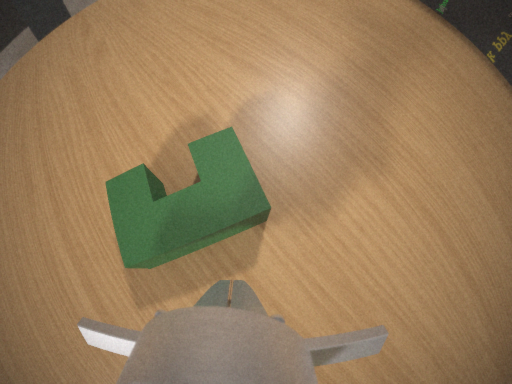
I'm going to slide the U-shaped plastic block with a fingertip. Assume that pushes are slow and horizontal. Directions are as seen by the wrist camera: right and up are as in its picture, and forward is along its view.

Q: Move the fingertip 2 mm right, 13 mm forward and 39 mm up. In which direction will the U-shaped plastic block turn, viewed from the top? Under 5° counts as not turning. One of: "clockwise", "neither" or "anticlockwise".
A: anticlockwise

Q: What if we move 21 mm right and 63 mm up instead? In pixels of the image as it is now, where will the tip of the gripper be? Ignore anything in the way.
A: [274, 159]

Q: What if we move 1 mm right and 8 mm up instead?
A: [233, 269]
